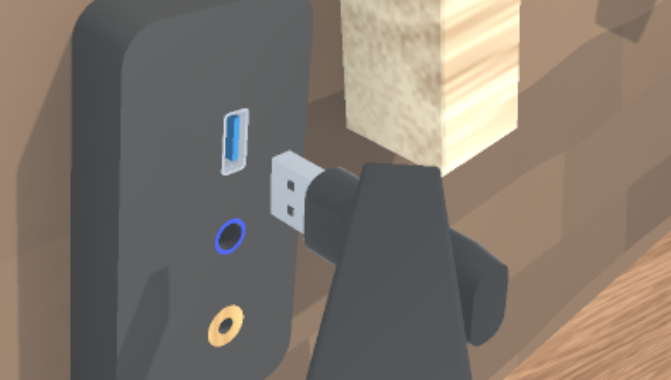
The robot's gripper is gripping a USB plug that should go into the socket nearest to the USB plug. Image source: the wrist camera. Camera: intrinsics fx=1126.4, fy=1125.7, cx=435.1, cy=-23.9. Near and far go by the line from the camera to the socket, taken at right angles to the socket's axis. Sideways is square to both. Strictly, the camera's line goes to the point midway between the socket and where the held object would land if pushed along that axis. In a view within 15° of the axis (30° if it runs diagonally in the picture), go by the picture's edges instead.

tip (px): (279, 181)
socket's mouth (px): (235, 141)
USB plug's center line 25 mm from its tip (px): (374, 237)
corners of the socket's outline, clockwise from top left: (226, 116), (246, 110), (243, 166), (223, 173)
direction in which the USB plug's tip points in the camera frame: [-0.74, -0.27, 0.61]
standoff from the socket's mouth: 18.5 mm
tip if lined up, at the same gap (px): (296, 177)
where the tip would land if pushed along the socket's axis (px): (217, 145)
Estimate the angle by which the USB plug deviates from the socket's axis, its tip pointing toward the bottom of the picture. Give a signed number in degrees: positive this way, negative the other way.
0
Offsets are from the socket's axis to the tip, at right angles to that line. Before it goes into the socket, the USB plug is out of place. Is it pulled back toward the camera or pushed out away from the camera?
Pulled back
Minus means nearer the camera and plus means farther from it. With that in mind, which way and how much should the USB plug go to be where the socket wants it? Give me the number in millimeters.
+3.7 mm
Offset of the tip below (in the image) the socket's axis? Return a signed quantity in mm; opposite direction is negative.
2.3
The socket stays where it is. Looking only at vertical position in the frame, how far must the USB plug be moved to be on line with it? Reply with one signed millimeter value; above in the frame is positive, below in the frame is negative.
+2.3 mm
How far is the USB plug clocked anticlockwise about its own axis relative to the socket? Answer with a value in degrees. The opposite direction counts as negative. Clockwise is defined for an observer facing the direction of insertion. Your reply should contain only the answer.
3
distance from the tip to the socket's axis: 4.3 mm
